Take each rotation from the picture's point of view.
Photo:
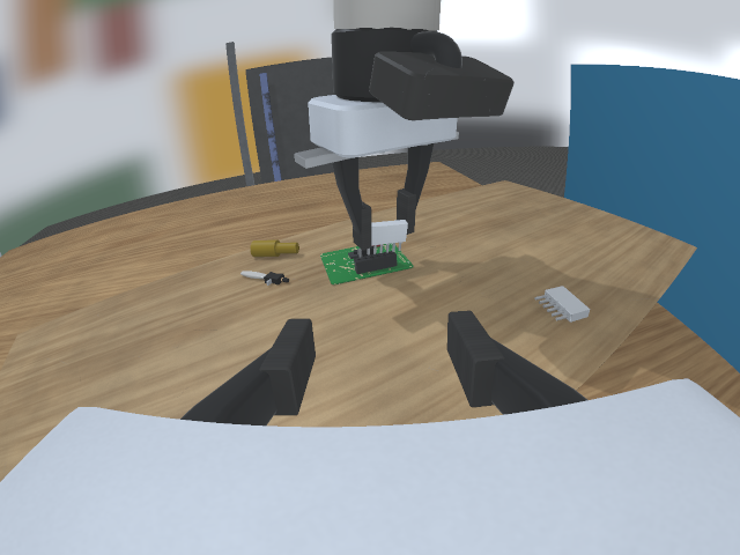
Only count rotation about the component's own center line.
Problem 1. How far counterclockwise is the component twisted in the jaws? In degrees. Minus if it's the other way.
-18
